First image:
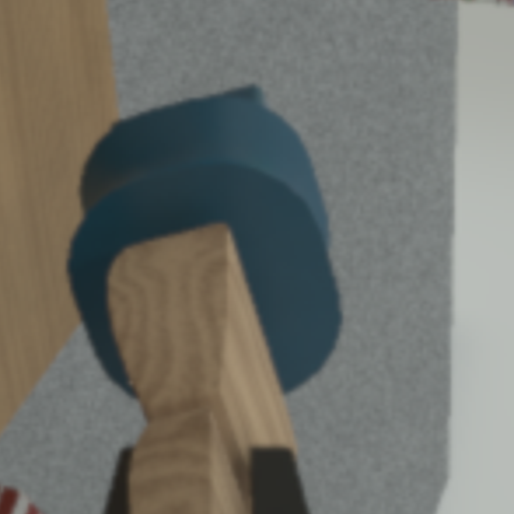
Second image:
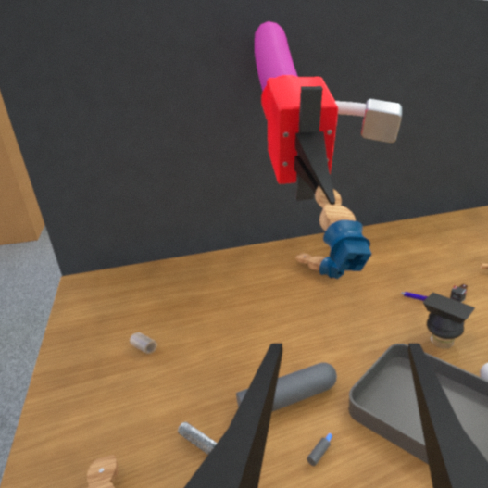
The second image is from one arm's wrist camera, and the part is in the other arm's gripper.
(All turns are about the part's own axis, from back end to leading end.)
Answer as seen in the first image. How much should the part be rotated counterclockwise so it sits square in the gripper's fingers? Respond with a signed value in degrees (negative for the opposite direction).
-16
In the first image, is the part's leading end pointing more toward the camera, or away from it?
Away
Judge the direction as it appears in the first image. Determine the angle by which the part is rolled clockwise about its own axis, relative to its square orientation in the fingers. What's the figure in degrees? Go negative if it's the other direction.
-16
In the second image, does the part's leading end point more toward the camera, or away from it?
Toward
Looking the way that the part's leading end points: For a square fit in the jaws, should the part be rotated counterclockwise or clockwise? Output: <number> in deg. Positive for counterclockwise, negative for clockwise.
-16
